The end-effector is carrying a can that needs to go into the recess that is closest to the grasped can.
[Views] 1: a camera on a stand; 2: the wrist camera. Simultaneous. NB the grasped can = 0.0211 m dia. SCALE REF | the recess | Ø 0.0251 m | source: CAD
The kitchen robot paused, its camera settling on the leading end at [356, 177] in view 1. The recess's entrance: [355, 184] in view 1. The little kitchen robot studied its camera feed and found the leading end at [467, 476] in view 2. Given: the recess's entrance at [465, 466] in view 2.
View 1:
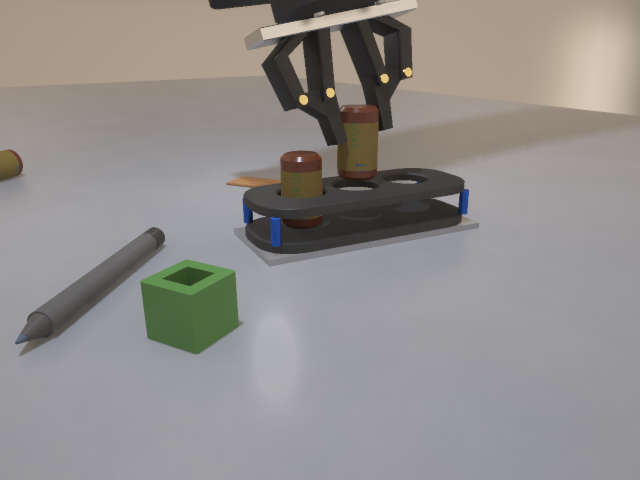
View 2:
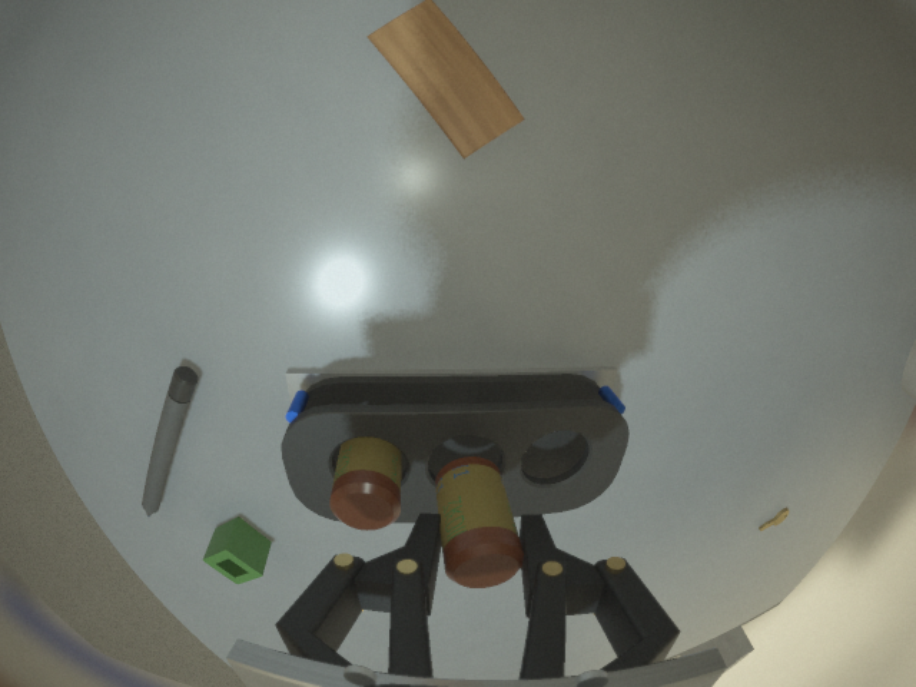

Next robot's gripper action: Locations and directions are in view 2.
It's lined up and straight, so guide it straight in.
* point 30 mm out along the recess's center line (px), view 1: [356, 127]
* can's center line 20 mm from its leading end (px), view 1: [357, 139]
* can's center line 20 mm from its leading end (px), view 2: [476, 523]
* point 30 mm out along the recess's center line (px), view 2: [479, 538]
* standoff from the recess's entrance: 4 mm
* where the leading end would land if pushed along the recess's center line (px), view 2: [465, 468]
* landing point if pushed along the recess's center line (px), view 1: [356, 184]
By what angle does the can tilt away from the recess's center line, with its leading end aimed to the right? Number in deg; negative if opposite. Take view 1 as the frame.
0
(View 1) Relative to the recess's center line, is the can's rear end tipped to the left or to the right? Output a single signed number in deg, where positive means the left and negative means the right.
0
